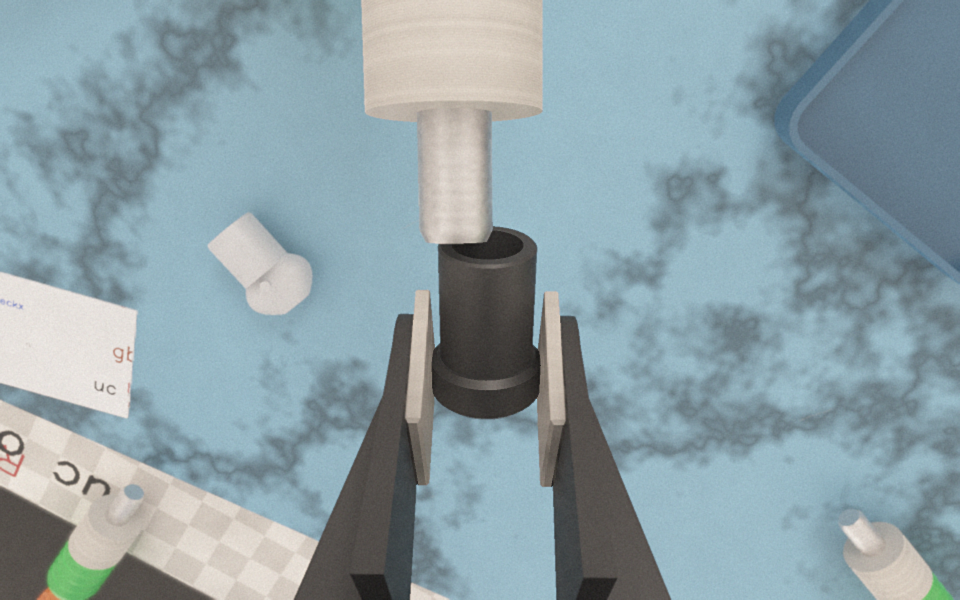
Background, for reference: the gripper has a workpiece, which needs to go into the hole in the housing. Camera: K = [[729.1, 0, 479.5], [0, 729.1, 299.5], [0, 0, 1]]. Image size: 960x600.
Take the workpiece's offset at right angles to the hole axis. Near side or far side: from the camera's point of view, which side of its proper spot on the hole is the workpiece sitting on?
Near side
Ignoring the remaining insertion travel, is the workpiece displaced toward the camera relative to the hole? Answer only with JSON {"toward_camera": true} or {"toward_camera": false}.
{"toward_camera": true}
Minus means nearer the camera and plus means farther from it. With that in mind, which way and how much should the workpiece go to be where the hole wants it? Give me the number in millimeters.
+3.2 mm
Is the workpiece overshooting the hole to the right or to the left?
left
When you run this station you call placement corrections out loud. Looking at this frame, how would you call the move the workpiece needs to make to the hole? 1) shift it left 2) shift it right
2
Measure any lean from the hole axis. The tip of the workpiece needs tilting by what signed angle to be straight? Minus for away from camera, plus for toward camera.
-21°
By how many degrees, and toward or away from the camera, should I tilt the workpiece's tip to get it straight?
21 degrees, away from the camera.
